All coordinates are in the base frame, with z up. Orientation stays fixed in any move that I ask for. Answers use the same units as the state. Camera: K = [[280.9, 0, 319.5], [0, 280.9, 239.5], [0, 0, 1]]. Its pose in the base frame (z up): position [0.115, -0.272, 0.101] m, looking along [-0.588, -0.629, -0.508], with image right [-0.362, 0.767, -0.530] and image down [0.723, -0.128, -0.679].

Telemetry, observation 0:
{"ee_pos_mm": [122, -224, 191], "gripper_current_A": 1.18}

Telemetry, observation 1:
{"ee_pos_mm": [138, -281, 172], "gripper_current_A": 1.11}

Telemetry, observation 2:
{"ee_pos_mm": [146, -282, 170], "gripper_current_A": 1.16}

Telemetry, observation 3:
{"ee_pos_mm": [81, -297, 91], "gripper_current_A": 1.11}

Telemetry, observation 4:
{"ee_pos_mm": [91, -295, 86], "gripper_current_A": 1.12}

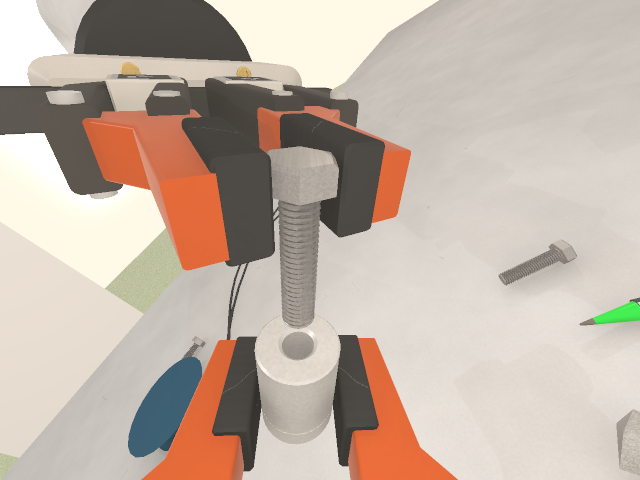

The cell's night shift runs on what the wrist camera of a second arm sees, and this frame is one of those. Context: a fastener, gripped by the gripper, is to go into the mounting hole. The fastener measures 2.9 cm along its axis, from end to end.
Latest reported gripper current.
1.12 A
